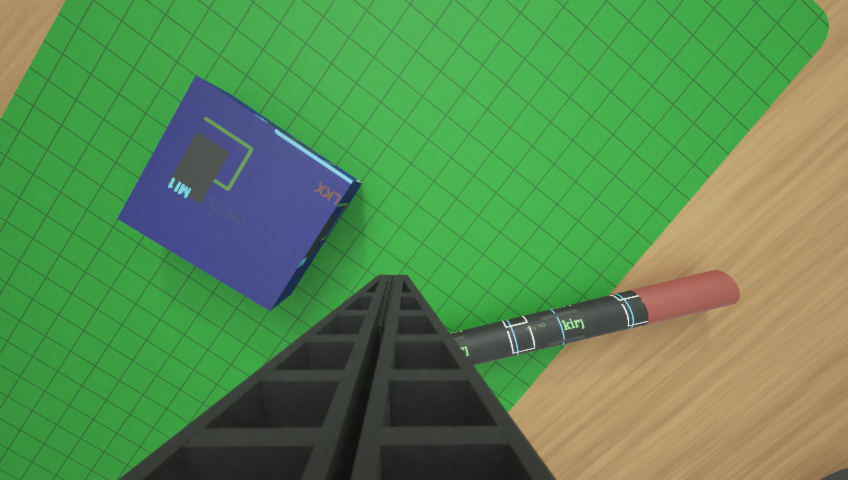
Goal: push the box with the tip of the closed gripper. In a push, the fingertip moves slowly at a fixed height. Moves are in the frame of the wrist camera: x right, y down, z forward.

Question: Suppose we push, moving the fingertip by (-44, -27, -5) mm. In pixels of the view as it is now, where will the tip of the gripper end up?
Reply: (284, 223)

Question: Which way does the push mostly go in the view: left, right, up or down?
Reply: left

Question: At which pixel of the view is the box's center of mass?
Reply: (249, 199)

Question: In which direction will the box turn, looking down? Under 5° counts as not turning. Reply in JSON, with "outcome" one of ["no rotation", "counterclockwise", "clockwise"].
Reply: {"outcome": "no rotation"}
